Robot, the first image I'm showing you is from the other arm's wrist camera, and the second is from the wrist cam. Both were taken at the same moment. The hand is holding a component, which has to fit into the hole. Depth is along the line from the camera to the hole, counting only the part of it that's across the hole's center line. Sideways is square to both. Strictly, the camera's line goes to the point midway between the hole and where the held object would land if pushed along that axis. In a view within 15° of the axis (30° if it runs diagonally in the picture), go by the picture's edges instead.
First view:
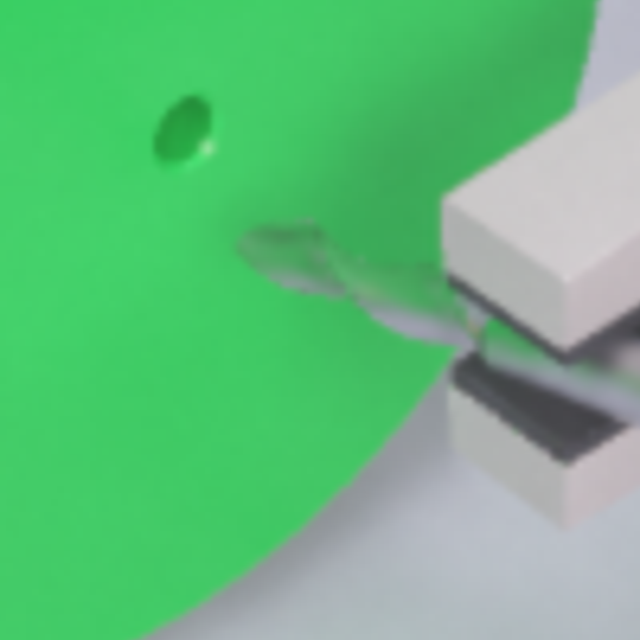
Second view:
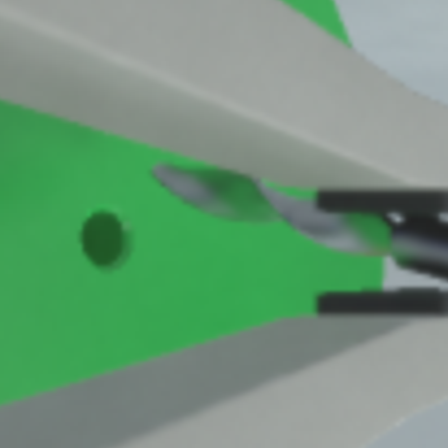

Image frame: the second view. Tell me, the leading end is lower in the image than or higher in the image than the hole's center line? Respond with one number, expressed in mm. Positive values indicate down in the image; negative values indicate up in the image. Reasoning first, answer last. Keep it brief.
Leading end at (170, 176), hole at (107, 237)
Gap along the axis ≈ 10.3 mm
Pushed straight in, it lands at (105, 177)
Its miss has a component of 60.2 px up in the image
Scale that way ≈ 7.45 px/mm
Offset = 60.2 / 7.45 = 8.1 mm
=> -8.1
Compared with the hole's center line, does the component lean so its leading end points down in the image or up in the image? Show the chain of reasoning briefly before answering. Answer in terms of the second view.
Leading end at (170, 176)
30 mm back along its center line: (364, 228)
If it were straight, that would be at (372, 172)
The difference has a component of 56.2 px down in the image
At about 7.99 px/mm, that's 56.2 / 7.99 = 7.0 mm
Its rear end leans asin(7.0 / 30) = 13° that way, so its leading end points up in the image
=> Up
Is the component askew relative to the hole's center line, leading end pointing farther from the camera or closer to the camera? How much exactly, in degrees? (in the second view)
2° farther
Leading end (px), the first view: (262, 239)
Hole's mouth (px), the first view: (188, 134)
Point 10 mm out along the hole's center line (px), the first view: (251, 176)
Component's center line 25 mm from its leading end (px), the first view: (427, 302)
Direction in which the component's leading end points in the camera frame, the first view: [-0.68, -0.24, 0.70]
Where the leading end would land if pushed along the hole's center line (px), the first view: (197, 195)
